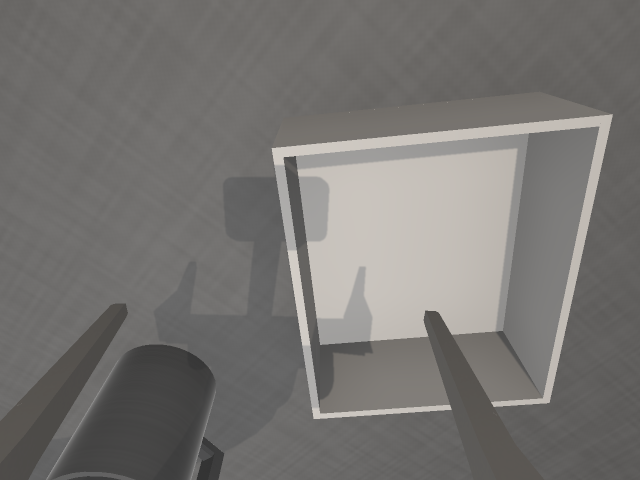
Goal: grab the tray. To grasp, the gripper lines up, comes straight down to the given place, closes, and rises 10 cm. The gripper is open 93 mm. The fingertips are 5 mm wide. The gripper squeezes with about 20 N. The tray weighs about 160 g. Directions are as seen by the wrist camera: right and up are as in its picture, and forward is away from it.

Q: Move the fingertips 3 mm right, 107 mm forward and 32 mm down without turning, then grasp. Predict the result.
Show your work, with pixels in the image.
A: Open fingertips: (219, 332) and (382, 336)
Their height above the table: 31 mm
Way in: clear.
The fingers overlap it by 27 mm from their tips.
Width at the pads: 4 mm
Once gripped, the pads press on it head-on.
Weight: about 160 g
Center of mass: (417, 256), 74 mm horizontally from the middle of where it's gripped
The pads can hold that.
Answer: It's held firmly, and lifts cleanly.

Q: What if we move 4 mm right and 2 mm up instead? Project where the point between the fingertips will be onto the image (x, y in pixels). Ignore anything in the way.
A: (288, 304)

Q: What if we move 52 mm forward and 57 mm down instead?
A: (288, 421)
